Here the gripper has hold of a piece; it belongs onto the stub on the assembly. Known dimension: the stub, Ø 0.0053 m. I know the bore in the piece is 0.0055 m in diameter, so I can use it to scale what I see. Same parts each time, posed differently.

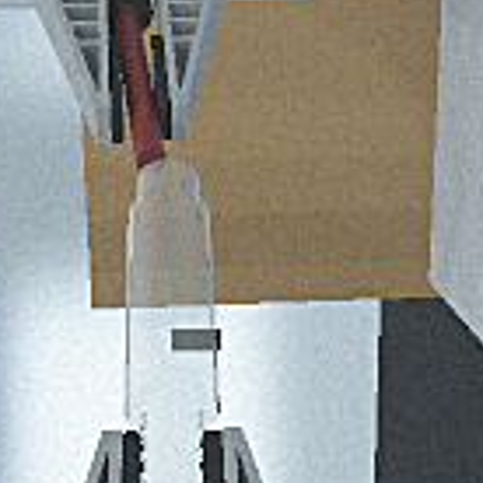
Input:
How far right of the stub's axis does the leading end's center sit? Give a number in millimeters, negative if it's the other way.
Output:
2.2

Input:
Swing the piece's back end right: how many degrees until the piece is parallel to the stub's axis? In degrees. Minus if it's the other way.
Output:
6

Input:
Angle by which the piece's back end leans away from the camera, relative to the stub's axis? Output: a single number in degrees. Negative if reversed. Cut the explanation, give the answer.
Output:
3

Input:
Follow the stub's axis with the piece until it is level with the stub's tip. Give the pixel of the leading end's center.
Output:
(164, 159)

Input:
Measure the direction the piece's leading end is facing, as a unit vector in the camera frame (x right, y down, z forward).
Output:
[-0.01, -0.69, 0.72]

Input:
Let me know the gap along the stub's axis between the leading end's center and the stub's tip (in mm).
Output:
6.6

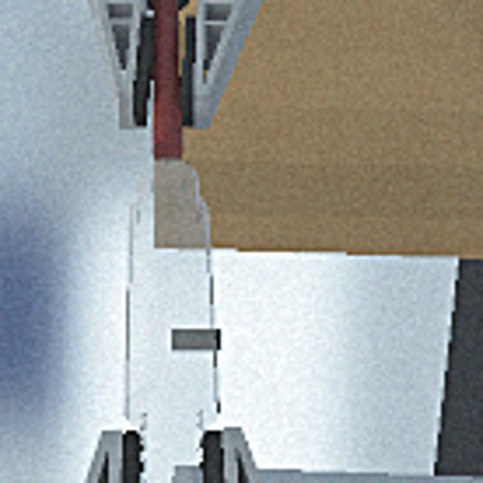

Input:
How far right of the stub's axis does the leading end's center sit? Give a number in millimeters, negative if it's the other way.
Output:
0.0

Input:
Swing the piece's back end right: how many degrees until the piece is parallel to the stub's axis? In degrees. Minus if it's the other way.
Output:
0

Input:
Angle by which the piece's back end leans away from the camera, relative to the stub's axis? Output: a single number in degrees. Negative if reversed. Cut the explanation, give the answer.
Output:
0

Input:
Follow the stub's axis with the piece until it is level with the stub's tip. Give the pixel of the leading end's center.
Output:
(167, 151)

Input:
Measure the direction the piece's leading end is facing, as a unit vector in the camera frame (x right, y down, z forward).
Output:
[-0.01, -0.69, 0.72]

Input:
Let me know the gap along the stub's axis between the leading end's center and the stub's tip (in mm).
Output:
8.3

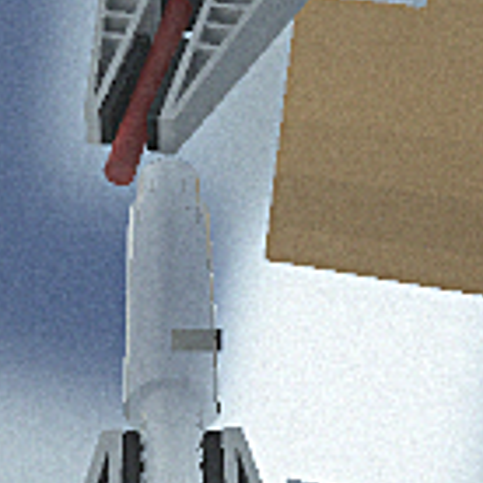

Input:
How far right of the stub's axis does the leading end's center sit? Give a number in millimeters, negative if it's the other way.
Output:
8.1

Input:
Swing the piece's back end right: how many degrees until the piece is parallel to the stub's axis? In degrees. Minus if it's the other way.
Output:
-11

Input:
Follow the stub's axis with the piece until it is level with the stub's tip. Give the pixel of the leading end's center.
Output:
(169, 178)

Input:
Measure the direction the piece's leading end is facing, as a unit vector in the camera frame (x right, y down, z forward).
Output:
[-0.01, -0.69, 0.72]

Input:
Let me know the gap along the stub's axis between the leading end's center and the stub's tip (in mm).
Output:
1.1

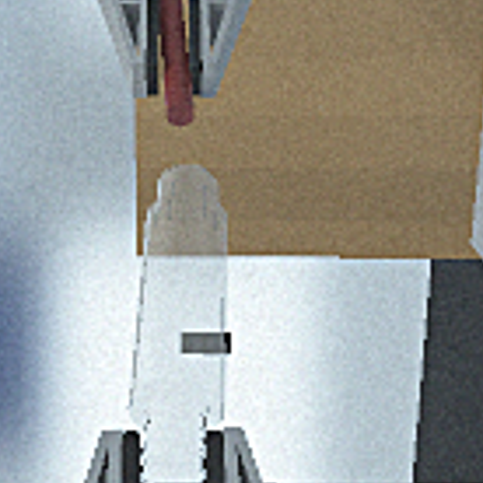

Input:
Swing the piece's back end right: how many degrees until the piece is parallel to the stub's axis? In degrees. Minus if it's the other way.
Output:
5

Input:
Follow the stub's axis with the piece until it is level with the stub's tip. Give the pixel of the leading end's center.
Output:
(180, 102)

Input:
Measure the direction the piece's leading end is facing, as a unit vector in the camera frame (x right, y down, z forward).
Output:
[0.04, -0.68, 0.73]

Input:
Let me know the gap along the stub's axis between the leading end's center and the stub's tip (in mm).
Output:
25.6

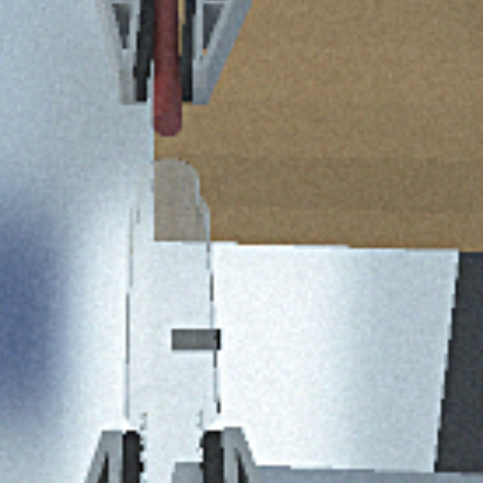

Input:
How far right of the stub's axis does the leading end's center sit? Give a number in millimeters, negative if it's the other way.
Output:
0.0

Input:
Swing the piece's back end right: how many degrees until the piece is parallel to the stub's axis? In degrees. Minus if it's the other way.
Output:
0

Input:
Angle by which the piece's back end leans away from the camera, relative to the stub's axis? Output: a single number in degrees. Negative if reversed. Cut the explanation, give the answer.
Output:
0

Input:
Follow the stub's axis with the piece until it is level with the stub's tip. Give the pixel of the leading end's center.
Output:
(167, 124)

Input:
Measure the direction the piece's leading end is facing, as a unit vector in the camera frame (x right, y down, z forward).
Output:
[-0.01, -0.69, 0.72]

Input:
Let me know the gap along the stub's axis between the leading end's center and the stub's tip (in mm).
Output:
16.1

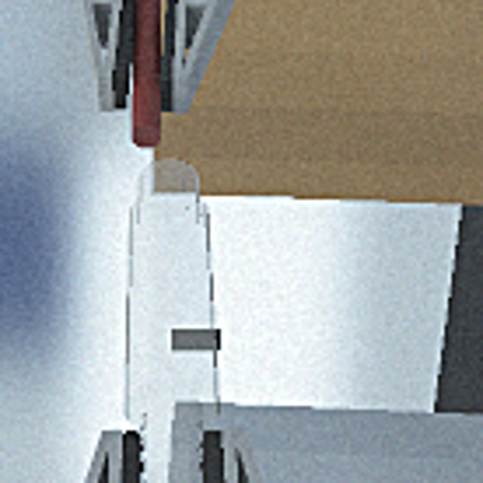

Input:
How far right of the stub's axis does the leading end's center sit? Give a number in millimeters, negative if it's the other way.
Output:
3.8

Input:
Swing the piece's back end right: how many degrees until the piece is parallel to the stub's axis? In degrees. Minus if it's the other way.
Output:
0

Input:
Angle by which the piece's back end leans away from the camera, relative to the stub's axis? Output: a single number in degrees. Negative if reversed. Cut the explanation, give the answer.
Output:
-4

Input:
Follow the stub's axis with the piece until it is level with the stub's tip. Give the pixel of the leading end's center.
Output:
(168, 135)

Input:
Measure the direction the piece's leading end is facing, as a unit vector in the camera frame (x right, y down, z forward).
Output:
[-0.01, -0.69, 0.72]

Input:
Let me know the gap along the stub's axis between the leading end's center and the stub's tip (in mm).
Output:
11.8

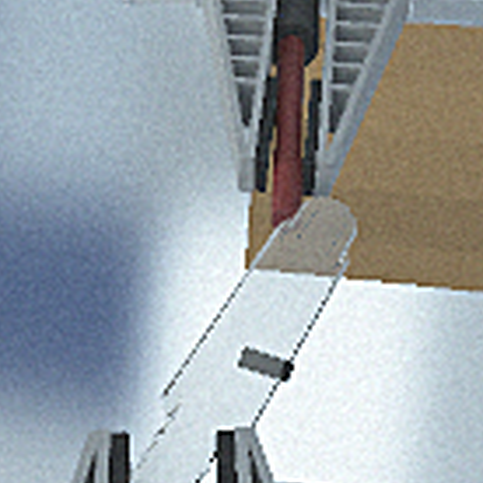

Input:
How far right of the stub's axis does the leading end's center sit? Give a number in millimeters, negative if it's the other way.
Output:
6.7

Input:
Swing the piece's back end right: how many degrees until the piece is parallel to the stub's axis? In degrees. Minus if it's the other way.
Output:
20

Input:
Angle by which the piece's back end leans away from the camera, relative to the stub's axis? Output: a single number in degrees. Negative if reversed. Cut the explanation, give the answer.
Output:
-6

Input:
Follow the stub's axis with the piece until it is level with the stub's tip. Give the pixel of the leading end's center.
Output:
(327, 209)

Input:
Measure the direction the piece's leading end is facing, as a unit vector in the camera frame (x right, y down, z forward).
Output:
[0.43, -0.57, 0.70]

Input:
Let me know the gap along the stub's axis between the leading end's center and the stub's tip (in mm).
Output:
3.1

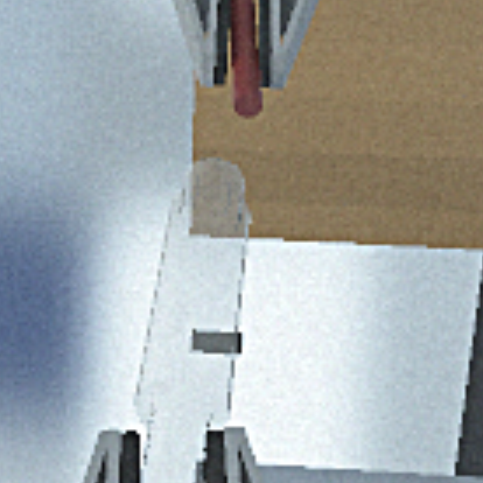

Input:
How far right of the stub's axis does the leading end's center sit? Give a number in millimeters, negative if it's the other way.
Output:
-6.3

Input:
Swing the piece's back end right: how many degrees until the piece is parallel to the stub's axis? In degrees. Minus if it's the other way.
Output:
6

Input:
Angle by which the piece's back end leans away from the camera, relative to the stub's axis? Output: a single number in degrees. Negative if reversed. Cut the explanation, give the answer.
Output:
0

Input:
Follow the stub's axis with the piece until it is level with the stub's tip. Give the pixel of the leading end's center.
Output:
(212, 95)

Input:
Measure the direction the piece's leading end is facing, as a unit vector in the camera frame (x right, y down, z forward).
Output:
[0.12, -0.69, 0.71]

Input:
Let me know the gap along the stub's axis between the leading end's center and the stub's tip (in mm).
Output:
24.6
